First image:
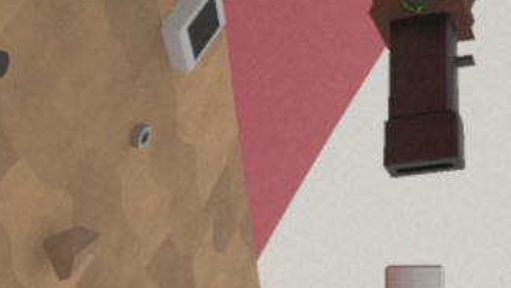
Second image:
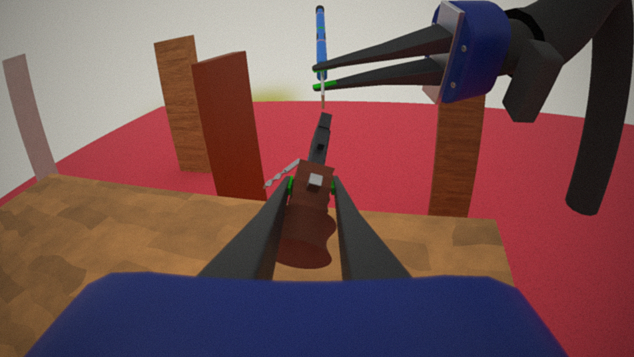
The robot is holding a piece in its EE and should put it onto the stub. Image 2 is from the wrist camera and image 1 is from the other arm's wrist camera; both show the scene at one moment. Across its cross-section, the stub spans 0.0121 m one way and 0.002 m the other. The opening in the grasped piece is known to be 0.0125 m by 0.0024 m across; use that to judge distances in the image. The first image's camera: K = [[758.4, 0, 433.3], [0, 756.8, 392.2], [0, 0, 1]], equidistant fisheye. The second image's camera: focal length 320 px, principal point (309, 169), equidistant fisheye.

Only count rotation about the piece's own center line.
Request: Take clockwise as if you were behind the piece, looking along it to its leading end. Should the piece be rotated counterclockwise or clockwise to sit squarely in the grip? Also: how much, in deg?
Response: counterclockwise, 14°
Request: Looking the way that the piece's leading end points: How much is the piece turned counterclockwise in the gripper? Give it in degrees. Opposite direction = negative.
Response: -14
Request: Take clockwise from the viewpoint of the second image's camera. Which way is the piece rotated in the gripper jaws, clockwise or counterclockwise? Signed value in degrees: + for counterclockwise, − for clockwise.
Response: -14
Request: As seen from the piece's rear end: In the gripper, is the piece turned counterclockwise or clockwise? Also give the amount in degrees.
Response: clockwise, 14°
